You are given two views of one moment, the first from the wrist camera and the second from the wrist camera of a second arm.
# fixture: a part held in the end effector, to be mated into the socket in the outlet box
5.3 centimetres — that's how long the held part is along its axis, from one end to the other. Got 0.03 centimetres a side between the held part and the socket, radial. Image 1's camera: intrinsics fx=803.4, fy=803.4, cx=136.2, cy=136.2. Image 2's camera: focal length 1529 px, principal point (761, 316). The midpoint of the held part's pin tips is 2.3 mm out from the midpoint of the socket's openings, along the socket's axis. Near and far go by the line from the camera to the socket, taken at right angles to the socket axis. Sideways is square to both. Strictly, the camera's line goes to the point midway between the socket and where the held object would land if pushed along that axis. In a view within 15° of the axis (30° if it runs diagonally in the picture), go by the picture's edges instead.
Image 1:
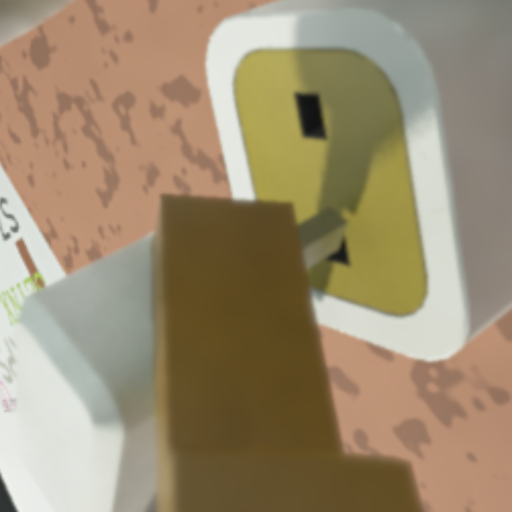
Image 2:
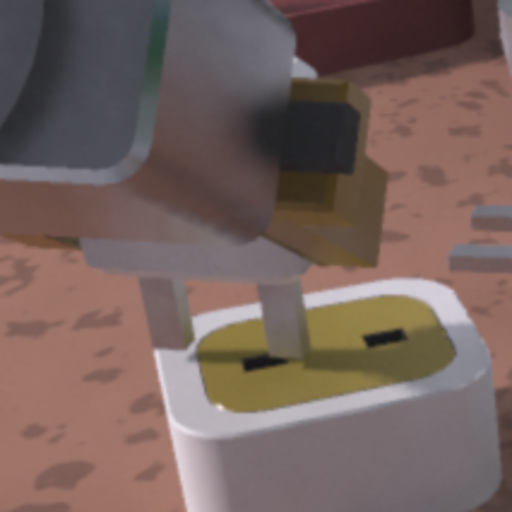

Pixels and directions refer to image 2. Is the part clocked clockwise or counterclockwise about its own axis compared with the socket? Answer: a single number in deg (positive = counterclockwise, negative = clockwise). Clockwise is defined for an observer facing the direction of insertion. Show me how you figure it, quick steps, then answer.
Across its tip, its midline runs from (158, 345) to (307, 355)
Matched to the socket, that would run from (150, 366) to (311, 335)
So it's rolled about 31° clockwise
Final answer: -31
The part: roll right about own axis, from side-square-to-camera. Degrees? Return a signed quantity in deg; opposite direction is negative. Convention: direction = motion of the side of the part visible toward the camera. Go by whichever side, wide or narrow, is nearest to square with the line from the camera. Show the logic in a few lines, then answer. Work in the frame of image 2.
Across its tip, its midline runs from (158, 345) to (307, 355)
Square to the camera, that would run from (149, 364) to (312, 336)
So it's rolled about 28° left
Final answer: -28
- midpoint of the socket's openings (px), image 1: (322, 180)
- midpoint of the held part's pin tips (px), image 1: (319, 271)
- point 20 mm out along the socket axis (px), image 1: (231, 229)
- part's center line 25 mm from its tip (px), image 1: (207, 341)
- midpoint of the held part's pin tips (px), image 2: (232, 350)
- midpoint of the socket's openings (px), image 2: (325, 349)
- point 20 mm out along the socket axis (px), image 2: (311, 251)
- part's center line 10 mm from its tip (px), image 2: (223, 301)
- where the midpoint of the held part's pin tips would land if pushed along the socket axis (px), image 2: (234, 361)
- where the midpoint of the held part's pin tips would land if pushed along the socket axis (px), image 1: (328, 266)
